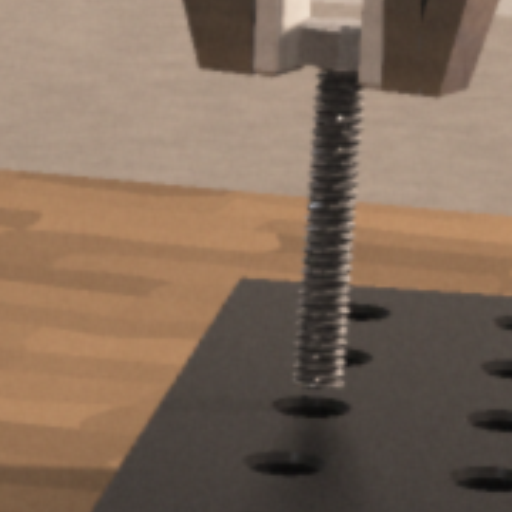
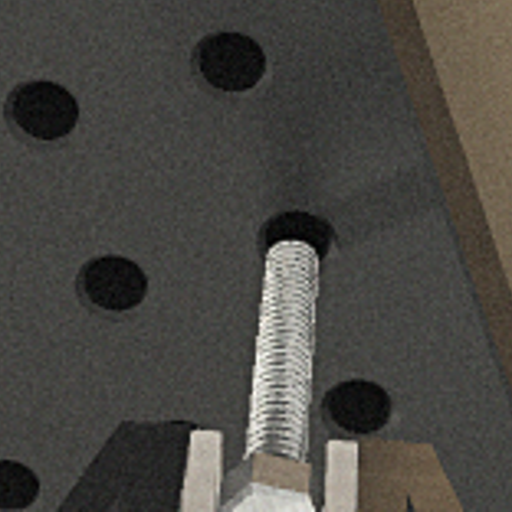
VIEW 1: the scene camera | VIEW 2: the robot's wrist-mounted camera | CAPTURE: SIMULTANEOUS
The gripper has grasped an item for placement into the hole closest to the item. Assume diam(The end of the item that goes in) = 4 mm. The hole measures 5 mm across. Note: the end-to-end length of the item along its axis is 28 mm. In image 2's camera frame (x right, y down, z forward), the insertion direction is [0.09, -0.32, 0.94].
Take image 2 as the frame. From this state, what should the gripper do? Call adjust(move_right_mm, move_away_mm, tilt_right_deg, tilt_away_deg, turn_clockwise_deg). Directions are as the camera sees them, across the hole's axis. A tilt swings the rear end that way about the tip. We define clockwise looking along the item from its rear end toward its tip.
adjust(0.3, -0.3, 0, -3, 0)
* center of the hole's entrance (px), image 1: (311, 406)
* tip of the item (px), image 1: (317, 385)
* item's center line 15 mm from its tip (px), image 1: (332, 190)
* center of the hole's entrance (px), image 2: (297, 244)
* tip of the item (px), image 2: (292, 259)
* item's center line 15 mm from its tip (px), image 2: (280, 395)
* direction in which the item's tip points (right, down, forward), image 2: [0.09, -0.38, 0.92]
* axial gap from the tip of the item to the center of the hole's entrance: 1.7 mm
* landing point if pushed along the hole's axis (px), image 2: (293, 247)
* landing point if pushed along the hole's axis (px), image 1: (316, 406)
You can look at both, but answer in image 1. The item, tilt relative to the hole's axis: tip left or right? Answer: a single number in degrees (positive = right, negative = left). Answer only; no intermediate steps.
-2
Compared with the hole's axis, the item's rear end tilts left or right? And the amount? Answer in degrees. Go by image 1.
2° right
